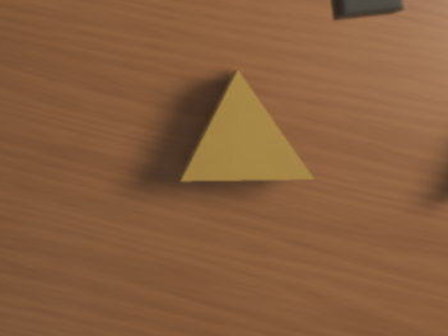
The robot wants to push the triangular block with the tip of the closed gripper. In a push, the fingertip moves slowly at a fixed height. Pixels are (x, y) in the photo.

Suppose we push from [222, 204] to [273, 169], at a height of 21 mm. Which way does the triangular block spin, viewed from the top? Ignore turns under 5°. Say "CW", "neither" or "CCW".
CCW
